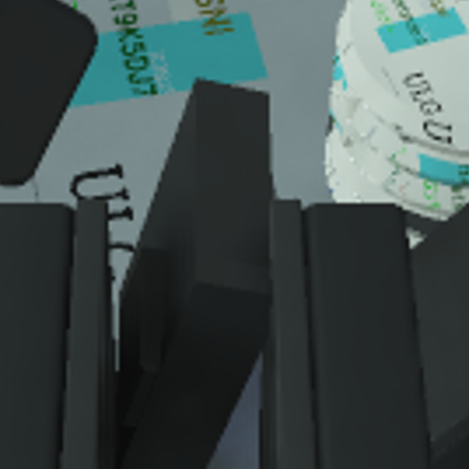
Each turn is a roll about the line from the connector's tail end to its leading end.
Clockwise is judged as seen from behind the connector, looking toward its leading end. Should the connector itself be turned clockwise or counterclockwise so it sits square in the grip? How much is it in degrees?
15.4° counterclockwise
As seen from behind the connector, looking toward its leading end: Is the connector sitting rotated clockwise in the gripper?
Yes
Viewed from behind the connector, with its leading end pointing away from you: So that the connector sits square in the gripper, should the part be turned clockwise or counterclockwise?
Counterclockwise
